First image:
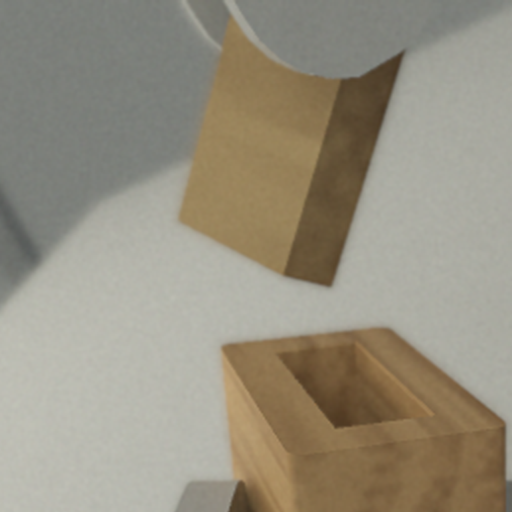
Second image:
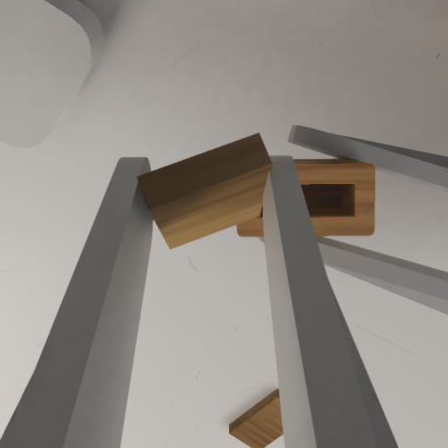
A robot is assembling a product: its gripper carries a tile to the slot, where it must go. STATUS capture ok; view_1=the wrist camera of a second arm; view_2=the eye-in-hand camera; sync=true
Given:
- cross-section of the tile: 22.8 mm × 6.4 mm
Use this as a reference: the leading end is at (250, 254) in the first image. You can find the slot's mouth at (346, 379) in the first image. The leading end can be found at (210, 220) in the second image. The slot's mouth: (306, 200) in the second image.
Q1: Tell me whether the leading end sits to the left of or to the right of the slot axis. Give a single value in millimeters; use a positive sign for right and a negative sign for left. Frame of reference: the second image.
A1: -24
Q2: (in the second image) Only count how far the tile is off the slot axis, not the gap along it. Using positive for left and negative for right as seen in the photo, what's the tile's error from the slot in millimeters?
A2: +24 mm
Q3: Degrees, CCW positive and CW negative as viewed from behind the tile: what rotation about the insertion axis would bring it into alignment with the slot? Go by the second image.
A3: -20°
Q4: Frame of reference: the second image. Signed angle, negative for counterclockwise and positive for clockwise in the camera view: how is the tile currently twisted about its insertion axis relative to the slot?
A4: -20°
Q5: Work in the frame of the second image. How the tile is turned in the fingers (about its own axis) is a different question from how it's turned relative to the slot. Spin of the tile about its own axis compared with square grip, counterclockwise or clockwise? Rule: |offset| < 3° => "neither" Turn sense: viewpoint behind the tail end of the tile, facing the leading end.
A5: Counterclockwise
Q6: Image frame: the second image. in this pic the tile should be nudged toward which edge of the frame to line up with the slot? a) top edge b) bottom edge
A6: a
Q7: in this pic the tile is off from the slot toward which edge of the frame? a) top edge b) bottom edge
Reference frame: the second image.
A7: b
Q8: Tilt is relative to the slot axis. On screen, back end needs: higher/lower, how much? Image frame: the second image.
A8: Lower, 21°
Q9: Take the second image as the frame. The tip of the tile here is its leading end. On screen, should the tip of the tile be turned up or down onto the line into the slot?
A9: up
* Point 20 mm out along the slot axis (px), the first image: (334, 153)
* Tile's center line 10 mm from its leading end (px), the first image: (277, 161)
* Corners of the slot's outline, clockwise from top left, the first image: (275, 350), (354, 341), (432, 414), (337, 427)
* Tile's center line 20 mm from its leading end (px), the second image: (208, 200)
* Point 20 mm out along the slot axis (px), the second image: (320, 211)
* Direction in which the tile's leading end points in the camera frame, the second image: [0.01, 0.28, 0.96]
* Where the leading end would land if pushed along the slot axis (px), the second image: (210, 216)
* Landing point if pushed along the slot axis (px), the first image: (256, 323)
